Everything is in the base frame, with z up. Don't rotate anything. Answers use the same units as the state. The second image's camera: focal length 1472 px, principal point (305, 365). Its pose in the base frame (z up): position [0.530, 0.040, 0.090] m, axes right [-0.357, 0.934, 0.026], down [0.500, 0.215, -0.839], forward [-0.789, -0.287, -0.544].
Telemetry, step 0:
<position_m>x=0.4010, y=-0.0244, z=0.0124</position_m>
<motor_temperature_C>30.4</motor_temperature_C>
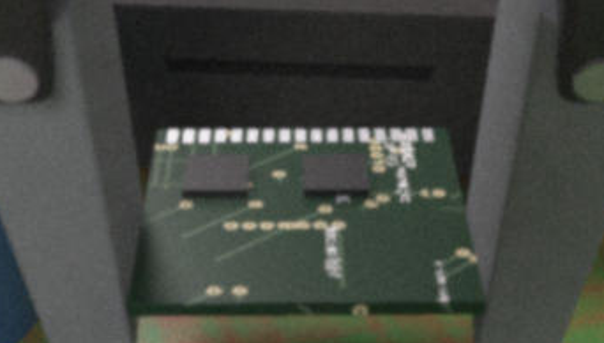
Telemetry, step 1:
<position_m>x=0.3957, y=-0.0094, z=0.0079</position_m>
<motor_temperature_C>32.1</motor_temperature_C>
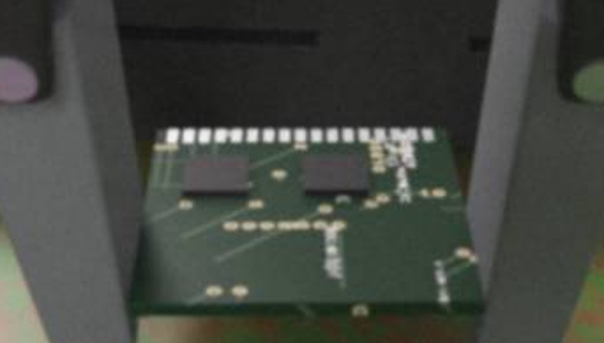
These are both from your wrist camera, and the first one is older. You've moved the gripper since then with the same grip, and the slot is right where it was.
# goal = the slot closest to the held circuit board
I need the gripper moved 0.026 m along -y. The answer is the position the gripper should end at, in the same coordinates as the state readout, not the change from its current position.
x=0.3957, y=-0.0354, z=0.0079

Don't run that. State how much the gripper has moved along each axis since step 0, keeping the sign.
x=-0.0053, y=0.0150, z=-0.0045
